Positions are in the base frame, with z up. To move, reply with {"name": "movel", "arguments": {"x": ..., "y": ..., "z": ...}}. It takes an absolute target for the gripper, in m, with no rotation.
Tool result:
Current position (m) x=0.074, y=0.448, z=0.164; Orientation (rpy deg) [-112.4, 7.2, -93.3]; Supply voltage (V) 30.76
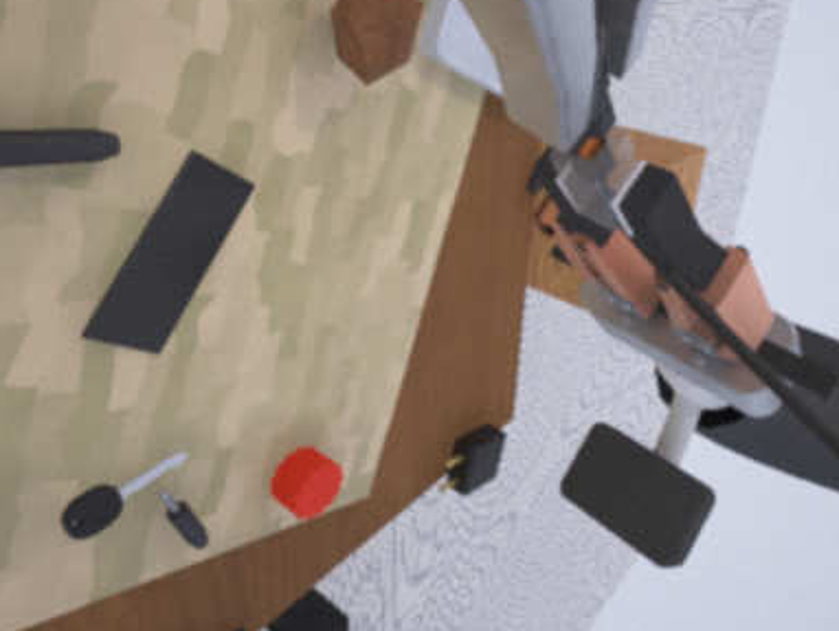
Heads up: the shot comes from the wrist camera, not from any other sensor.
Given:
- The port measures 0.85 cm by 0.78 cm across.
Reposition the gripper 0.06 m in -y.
{"name": "movel", "arguments": {"x": 0.074, "y": 0.388, "z": 0.164}}
